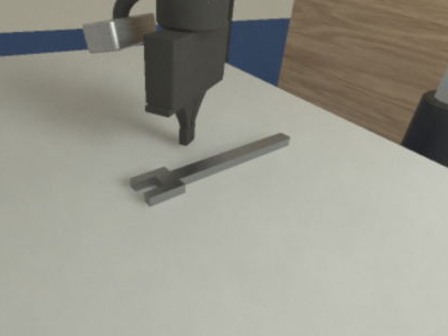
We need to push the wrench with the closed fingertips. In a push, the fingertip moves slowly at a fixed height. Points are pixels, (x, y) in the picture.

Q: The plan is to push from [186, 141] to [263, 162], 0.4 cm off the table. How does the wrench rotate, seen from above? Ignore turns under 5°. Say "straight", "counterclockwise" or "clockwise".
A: clockwise
